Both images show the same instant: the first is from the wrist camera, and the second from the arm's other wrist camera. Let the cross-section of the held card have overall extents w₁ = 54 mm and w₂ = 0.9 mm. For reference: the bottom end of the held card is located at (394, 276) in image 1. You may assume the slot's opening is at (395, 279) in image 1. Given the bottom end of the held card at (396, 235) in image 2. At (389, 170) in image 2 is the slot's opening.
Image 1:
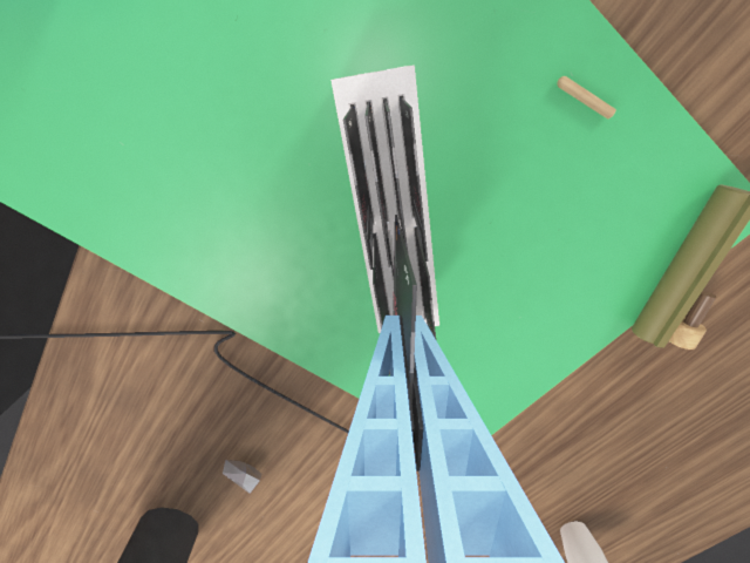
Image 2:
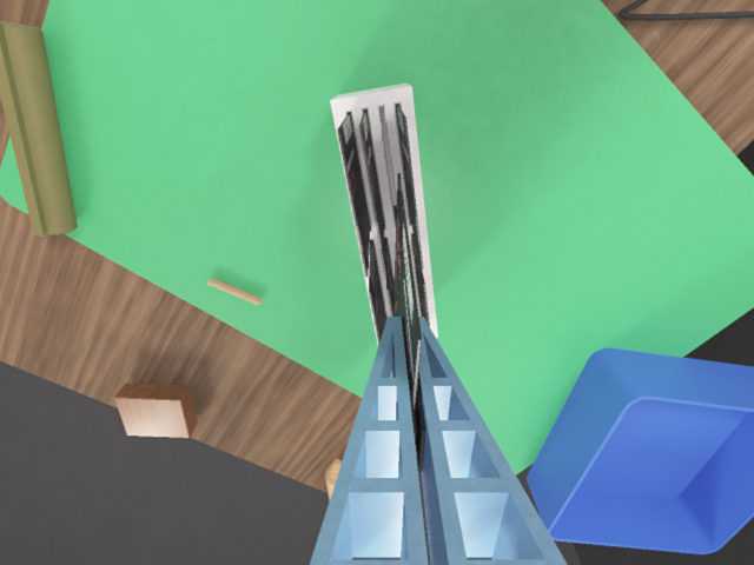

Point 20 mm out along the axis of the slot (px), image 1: (397, 298)
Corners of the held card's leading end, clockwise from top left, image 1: (394, 217), (396, 217), (394, 329), (392, 329)
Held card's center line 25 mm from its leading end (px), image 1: (397, 297)
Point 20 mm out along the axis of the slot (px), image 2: (391, 181)
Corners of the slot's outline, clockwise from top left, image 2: (378, 107), (383, 107), (399, 225), (395, 225)
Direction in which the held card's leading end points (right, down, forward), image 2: [0.00, -0.60, 0.80]
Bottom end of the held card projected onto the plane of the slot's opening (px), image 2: (393, 210)
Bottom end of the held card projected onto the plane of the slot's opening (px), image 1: (391, 246)
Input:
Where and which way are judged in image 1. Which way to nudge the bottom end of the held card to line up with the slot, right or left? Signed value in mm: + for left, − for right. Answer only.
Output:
0
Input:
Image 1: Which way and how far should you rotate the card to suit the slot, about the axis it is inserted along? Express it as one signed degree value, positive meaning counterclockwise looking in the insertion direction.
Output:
+9°
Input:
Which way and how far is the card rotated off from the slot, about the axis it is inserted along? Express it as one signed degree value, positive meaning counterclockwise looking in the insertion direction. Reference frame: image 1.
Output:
-9°
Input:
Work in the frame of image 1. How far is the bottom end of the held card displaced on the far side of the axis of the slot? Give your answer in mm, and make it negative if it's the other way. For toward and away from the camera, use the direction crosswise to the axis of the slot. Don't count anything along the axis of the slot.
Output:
-19
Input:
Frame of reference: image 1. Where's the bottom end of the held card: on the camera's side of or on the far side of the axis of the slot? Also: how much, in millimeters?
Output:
19 mm to the camera's side
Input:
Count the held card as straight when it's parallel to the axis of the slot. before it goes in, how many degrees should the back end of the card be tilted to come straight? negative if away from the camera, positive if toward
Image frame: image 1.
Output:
-9°
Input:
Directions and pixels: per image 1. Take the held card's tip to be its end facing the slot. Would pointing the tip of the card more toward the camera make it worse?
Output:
No
